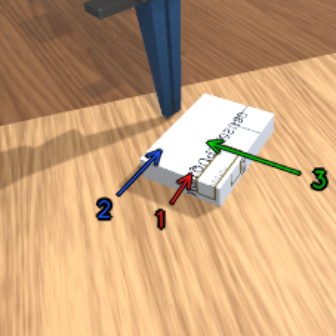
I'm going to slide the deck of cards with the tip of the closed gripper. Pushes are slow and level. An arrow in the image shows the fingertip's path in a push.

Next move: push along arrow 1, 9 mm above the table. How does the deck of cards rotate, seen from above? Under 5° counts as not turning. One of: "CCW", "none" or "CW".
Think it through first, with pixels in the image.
The push goes from (171, 202) to (190, 175).
In the image, it goes mostly up.
The center of mass is at (211, 144).
The push's line passes through the center of mass.
Pushing up, through the center of mass, slides it with almost no turn.
Answer: none
